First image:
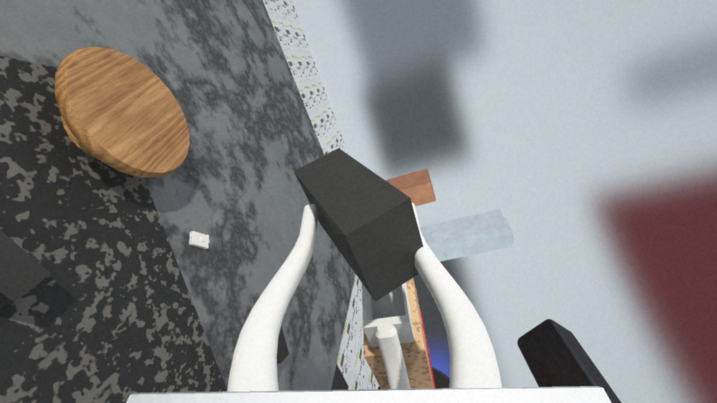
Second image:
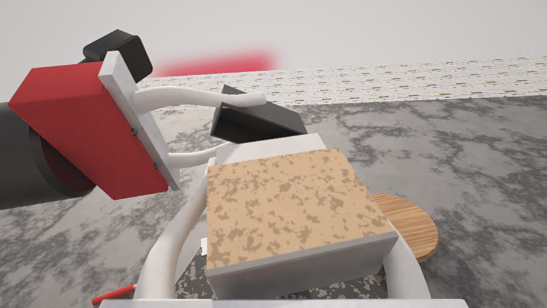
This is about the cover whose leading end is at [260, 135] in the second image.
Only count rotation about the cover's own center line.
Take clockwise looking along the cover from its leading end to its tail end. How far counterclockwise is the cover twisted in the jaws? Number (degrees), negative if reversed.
-26
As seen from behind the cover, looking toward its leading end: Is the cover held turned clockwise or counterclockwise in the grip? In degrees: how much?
Counterclockwise, 26 degrees
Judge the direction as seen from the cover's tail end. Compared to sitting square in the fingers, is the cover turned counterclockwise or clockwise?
Counterclockwise
